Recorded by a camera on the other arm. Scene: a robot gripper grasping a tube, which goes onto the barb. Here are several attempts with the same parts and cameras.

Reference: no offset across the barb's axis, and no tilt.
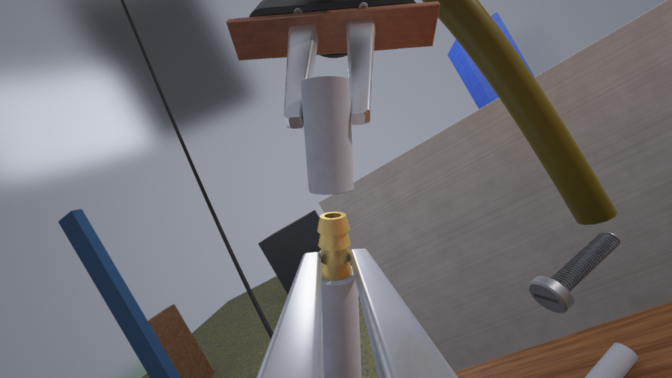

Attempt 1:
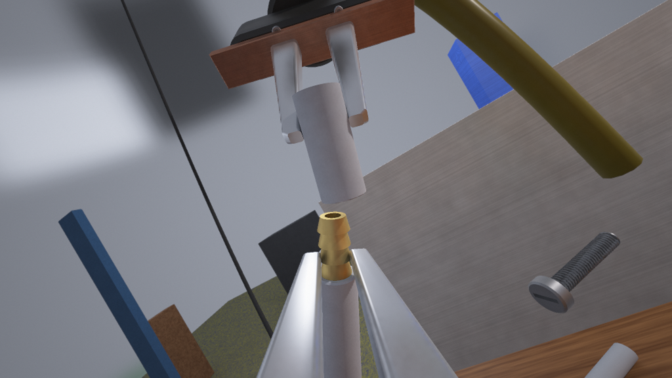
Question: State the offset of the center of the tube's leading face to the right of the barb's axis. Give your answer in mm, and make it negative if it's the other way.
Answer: 4.1
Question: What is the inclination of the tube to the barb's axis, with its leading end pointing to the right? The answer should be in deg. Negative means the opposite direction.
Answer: 12
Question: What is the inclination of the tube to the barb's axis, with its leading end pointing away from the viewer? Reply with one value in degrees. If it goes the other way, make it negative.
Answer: -1
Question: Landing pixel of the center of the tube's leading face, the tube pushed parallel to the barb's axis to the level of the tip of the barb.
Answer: (345, 216)

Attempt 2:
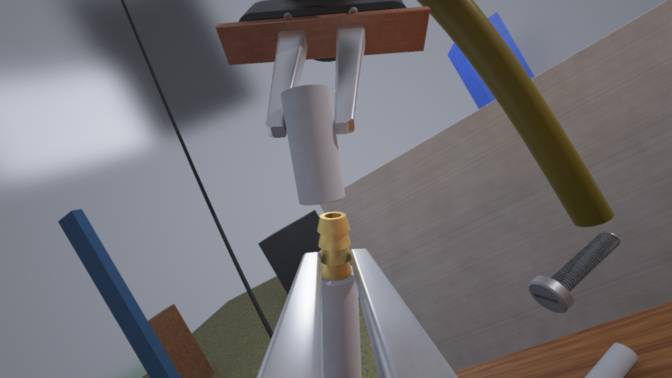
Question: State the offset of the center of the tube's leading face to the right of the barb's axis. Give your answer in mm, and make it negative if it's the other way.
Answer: -3.2
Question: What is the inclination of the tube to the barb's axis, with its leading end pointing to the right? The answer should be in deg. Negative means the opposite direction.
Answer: 5
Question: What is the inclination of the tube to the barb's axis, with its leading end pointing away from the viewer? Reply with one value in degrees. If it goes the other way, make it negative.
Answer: -4
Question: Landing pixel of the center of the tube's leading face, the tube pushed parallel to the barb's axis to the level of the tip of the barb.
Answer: (323, 218)

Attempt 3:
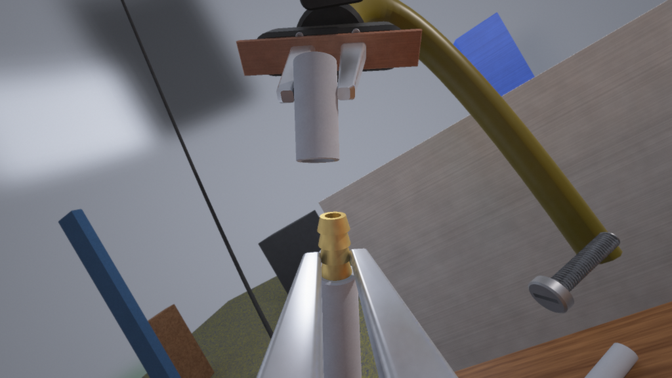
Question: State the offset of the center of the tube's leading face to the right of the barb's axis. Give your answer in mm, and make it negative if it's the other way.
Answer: -4.0
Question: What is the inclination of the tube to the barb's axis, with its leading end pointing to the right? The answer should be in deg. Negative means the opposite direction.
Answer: -2
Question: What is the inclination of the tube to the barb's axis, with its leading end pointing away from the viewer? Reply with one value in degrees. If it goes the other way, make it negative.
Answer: -11
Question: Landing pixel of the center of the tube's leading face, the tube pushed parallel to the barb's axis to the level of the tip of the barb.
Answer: (321, 211)

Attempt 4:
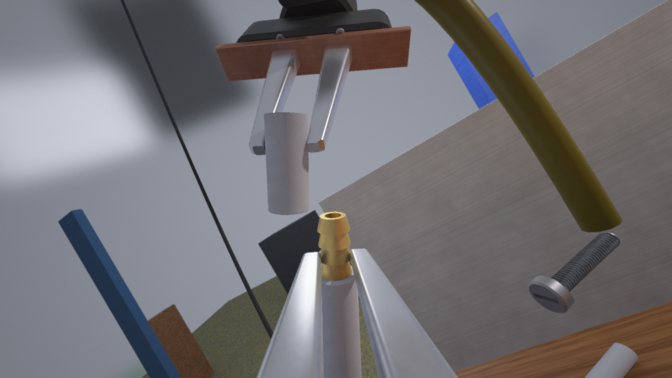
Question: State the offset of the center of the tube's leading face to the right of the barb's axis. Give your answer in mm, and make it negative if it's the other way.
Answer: -15.5
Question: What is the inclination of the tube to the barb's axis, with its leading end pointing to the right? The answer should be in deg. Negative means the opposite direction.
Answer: -3
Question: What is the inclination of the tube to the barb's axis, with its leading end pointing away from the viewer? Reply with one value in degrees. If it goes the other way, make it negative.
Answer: -2
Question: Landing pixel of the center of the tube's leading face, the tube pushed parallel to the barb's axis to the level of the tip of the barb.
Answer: (289, 211)

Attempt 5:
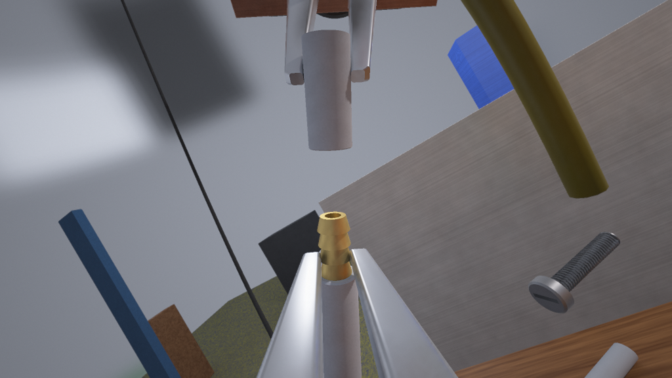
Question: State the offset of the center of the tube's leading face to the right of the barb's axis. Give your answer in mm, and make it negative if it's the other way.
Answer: 0.6
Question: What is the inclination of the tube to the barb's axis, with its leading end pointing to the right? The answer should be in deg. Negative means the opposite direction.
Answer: -1
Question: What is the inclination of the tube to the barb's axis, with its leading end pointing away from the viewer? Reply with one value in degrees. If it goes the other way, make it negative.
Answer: 6
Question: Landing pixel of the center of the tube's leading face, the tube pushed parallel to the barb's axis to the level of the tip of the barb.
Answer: (334, 210)

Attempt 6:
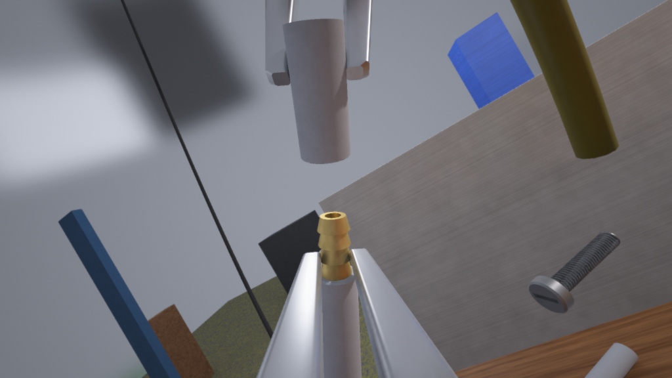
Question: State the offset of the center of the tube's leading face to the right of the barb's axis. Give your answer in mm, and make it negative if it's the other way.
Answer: -1.1
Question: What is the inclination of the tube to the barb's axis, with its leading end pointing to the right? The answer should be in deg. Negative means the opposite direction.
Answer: 2
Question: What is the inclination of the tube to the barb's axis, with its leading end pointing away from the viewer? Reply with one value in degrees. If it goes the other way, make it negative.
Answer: 15
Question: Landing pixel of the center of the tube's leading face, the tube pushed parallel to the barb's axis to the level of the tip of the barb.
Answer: (329, 220)
